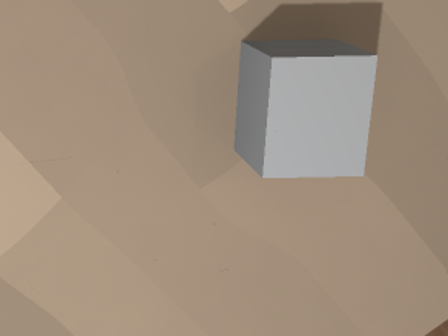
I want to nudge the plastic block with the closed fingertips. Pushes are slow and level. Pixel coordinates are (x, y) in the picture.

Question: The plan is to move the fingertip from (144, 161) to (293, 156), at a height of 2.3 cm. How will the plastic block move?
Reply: It slides, and turns counterclockwise by about 30° (seen from above).

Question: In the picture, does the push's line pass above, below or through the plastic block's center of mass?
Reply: Below it

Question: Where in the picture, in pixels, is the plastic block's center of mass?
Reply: (300, 106)

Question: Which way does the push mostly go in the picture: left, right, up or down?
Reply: right
